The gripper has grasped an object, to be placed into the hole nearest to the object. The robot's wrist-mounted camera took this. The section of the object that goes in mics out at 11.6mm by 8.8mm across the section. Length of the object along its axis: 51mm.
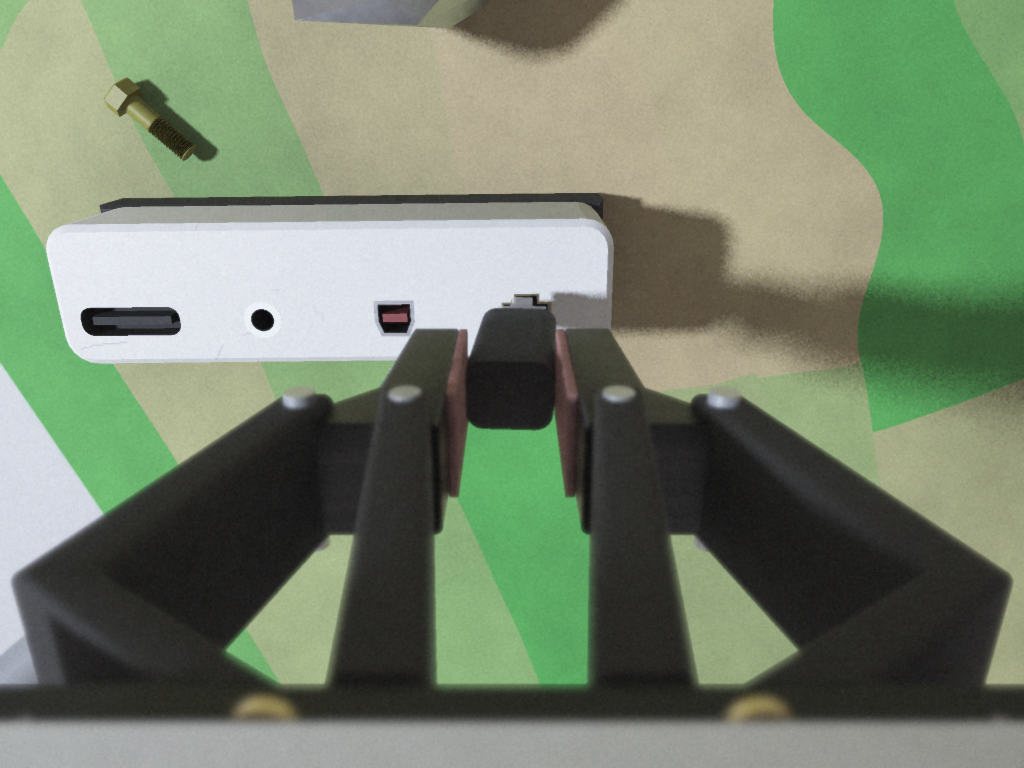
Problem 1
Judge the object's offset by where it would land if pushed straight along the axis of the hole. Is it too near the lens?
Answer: Yes

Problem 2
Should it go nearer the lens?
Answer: No

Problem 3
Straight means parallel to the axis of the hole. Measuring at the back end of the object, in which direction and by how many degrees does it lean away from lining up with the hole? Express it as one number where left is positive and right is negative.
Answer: +3°

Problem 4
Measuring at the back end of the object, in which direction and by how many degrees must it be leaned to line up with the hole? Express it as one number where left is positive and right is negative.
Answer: -3°

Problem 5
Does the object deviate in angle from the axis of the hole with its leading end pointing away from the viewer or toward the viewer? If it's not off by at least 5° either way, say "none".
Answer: none
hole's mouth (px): (526, 317)
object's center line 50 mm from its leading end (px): (509, 393)
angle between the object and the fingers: 3°
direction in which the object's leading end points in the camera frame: [0.06, -0.36, 0.93]
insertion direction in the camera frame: [0.00, -0.36, 0.93]
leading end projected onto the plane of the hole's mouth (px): (521, 306)
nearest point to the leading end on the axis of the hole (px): (527, 329)
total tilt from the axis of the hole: 3°
